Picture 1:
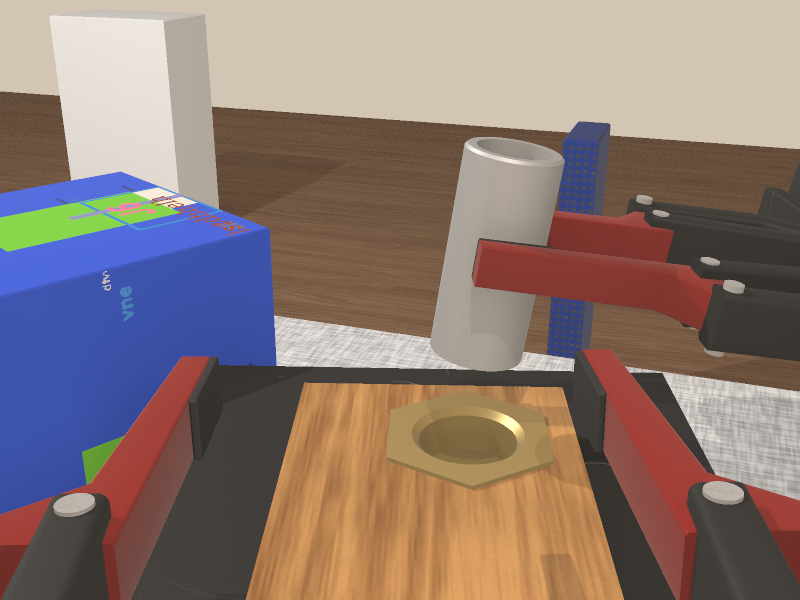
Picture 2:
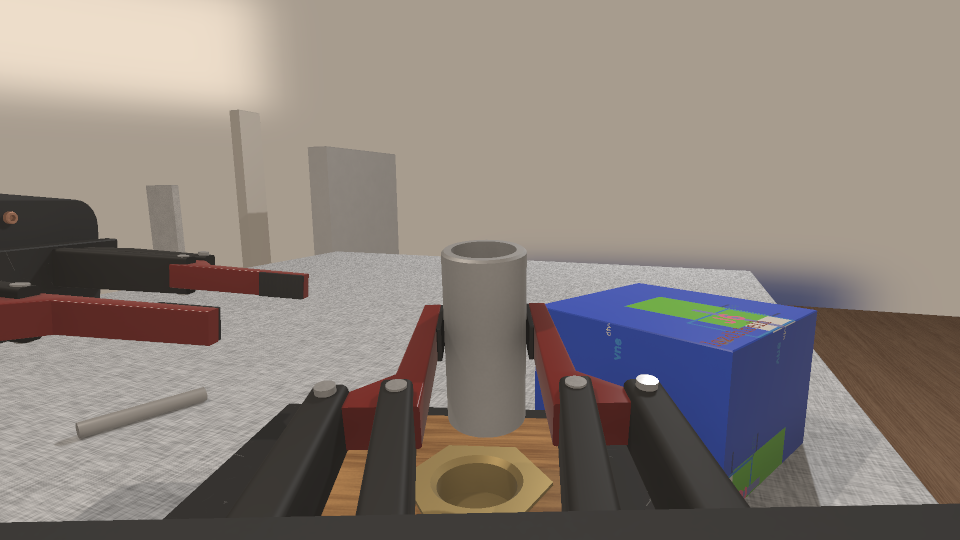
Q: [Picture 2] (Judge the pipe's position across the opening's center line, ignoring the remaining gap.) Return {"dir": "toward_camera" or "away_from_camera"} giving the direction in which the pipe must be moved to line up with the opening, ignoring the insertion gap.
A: {"dir": "away_from_camera"}
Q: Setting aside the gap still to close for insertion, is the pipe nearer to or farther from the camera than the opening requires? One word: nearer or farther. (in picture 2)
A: nearer
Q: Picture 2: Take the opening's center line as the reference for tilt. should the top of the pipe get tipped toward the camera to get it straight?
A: no
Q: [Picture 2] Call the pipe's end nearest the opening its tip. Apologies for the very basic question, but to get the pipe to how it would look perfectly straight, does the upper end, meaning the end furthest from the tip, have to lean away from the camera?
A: Yes
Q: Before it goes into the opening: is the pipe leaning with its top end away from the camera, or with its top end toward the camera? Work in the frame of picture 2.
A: toward
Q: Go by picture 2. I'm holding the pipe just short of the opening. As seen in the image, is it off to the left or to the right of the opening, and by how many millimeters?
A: To the right, 3.4 mm
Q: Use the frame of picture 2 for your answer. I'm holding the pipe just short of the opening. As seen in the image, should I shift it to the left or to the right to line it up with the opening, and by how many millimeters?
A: To the left, 3.4 mm
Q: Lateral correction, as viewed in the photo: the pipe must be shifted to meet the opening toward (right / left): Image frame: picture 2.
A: Left
